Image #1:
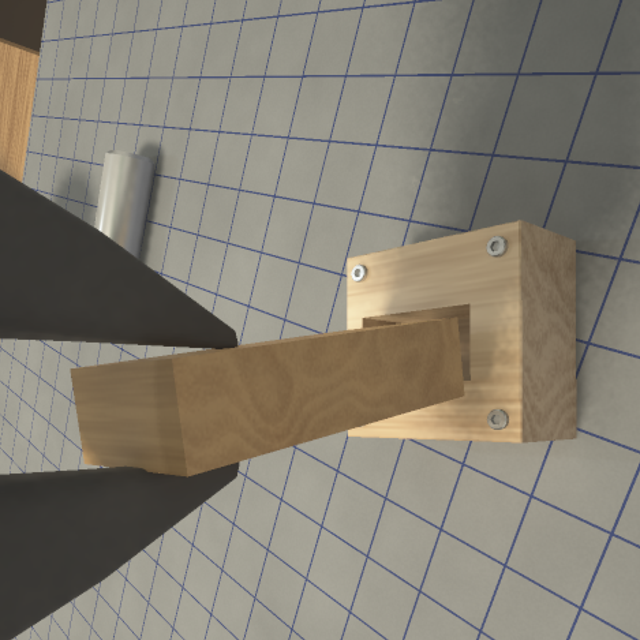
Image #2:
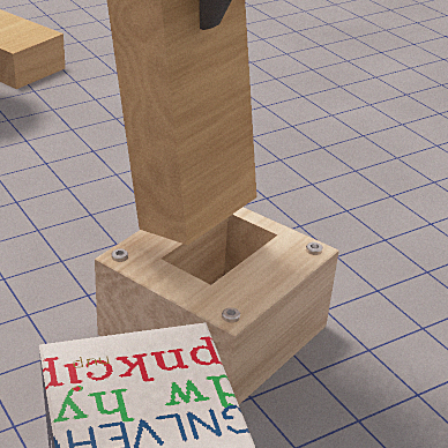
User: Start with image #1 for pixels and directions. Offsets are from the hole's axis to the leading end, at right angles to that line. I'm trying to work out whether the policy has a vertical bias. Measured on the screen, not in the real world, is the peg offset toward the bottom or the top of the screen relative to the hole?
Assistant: Bottom
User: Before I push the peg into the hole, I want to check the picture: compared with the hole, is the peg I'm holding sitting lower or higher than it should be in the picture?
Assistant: lower
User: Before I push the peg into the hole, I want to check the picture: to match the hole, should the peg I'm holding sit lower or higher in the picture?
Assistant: higher
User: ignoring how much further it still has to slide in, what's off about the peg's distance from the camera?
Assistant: it's too close
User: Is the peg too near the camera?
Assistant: Yes
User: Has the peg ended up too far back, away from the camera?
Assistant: No
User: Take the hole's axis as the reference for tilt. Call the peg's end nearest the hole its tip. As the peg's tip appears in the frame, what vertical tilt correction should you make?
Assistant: Tip tilted down
